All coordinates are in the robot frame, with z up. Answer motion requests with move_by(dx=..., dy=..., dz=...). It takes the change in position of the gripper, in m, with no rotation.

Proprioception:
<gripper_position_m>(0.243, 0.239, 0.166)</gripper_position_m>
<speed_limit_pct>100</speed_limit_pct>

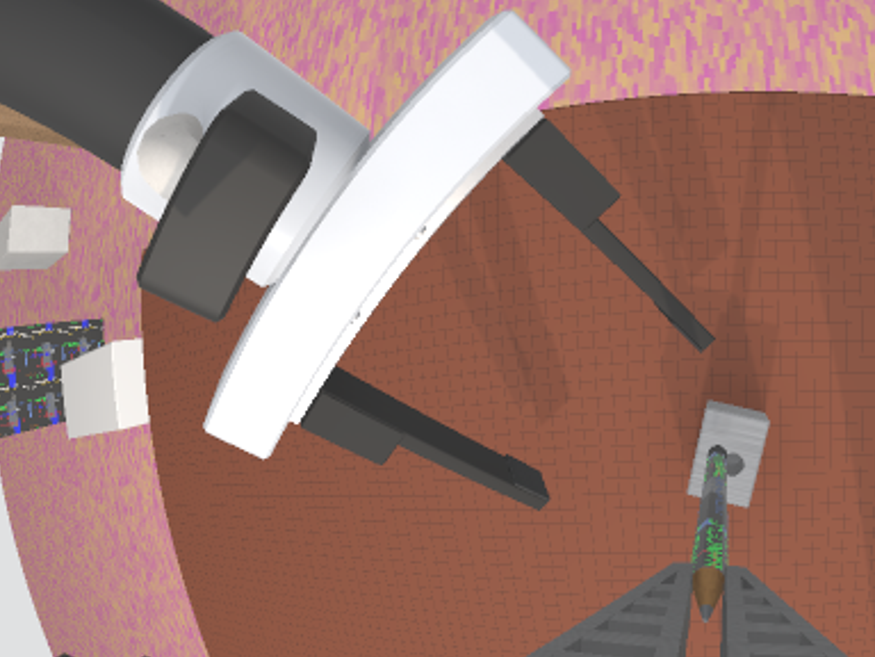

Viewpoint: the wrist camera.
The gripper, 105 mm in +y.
move_by(dx=0.000, dy=0.105, dz=0.000)
